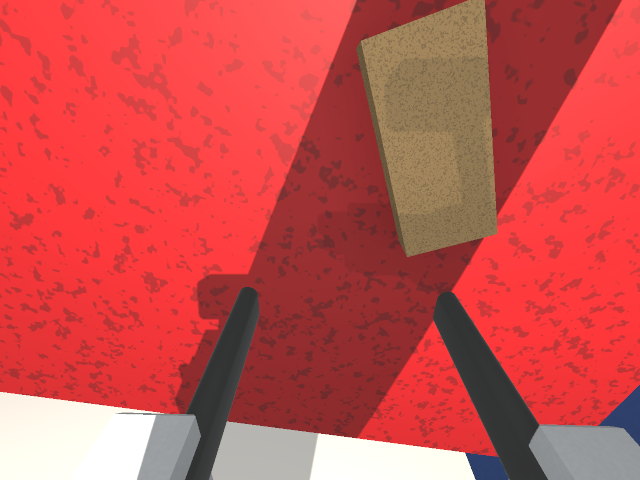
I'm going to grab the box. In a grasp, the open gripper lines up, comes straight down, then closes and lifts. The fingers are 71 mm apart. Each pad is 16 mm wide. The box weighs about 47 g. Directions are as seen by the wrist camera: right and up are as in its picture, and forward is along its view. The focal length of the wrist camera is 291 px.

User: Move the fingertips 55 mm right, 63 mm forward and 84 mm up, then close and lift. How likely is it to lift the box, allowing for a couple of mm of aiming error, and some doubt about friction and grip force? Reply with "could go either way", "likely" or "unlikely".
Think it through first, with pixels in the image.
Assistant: Open fingertips: (368, 146) and (482, 148)
Their height above the table: 8 mm
Way in: clear.
The fingers overlap it by 17 mm from their tips.
Width at the pads: 64 mm
Once gripped, the pads press on it about 20° from head-on.
Weight: about 47 g
Center of mass: (431, 147), 2 mm horizontally from the middle of where it's gripped
The pads can hold that.
Answer: likely
